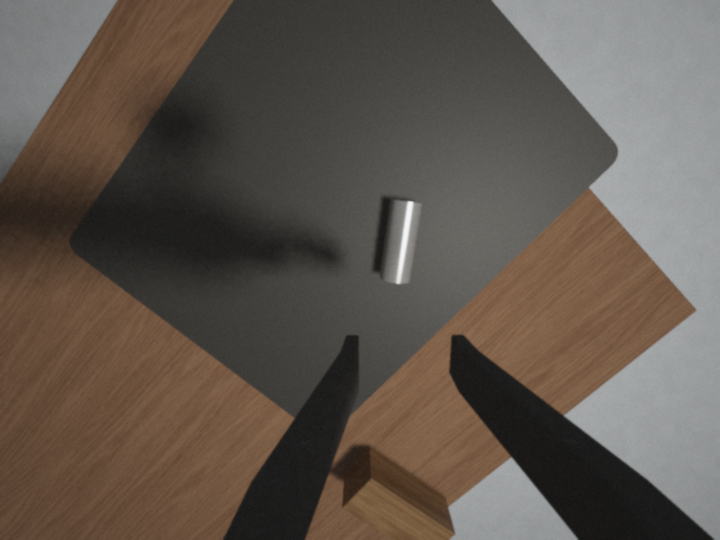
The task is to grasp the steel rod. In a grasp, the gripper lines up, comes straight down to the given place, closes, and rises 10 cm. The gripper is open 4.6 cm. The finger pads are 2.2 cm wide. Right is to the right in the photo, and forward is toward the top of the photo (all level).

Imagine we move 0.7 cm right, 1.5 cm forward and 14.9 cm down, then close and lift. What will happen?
It's held firmly, and lifts cleanly.
